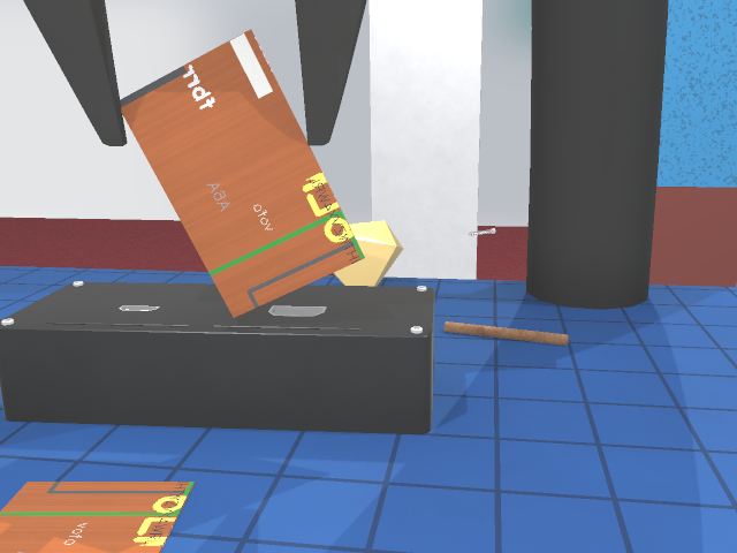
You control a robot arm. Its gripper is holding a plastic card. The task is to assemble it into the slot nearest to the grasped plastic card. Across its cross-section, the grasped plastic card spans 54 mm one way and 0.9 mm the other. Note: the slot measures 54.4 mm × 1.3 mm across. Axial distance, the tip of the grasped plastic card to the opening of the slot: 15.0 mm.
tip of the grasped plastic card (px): (298, 288)
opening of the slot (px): (285, 327)
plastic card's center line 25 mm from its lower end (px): (266, 226)
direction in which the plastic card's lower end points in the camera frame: [0.44, 0.88, 0.19]
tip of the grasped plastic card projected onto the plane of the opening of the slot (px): (299, 328)
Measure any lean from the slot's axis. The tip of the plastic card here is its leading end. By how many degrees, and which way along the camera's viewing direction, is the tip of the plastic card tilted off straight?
6° toward the camera
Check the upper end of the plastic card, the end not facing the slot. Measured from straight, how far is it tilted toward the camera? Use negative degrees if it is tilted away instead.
-6°
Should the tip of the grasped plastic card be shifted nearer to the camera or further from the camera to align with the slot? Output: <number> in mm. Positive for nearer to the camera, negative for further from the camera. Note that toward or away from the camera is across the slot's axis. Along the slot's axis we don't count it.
-1
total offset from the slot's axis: 5 mm
